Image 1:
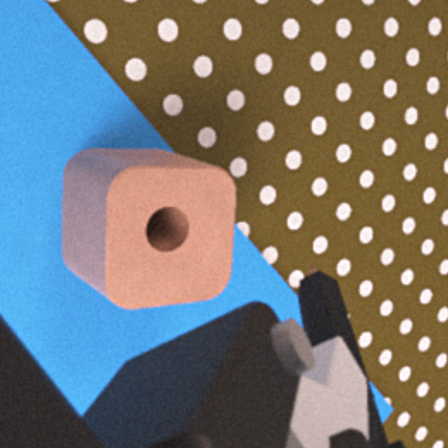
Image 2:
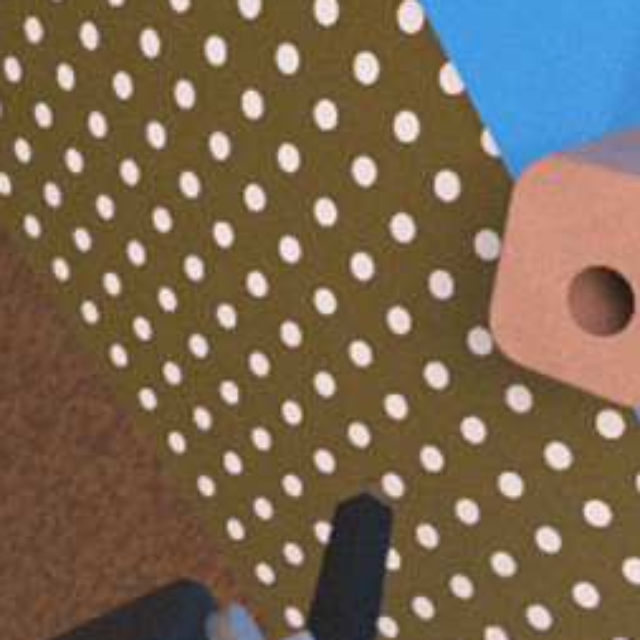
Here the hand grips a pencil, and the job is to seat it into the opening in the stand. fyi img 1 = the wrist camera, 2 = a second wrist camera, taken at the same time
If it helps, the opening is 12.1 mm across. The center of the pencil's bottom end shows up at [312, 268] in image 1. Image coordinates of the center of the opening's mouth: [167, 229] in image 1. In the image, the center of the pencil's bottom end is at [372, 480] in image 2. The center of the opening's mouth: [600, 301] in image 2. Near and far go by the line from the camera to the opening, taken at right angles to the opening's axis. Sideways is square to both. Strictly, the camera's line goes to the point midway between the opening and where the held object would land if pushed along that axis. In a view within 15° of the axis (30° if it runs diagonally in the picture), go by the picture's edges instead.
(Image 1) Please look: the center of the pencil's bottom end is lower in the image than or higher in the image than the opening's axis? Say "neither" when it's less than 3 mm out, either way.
higher
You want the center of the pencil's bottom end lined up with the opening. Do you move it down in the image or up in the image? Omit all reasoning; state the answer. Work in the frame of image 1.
down
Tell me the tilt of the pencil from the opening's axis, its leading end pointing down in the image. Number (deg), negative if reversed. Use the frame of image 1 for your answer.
-17
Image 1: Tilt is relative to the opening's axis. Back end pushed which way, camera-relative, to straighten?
Away from the camera.
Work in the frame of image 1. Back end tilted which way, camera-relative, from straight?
Toward the camera.
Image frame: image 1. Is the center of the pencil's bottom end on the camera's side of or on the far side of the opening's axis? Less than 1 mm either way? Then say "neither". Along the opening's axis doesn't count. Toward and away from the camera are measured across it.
camera's side
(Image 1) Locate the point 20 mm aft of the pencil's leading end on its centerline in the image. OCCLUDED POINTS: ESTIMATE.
[322, 309]
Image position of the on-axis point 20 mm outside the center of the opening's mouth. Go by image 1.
[204, 247]
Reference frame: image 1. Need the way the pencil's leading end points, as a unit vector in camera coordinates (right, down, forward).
[-0.13, -0.33, 0.93]
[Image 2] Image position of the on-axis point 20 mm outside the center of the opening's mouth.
[542, 335]
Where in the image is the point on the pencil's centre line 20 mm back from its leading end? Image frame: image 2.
[356, 556]
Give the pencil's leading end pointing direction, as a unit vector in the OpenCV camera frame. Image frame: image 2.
[0.13, -0.46, 0.88]
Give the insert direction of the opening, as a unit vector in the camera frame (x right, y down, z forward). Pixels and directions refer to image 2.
[0.61, -0.39, 0.69]
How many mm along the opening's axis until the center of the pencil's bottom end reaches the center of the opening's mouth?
64.5 mm
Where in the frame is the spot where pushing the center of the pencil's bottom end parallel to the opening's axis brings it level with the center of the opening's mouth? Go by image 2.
[594, 338]
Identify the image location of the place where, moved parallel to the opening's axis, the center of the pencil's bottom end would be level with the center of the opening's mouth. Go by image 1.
[166, 205]
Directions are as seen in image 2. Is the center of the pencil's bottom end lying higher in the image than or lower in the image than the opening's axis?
lower
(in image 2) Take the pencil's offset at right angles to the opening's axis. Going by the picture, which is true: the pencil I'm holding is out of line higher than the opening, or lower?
lower
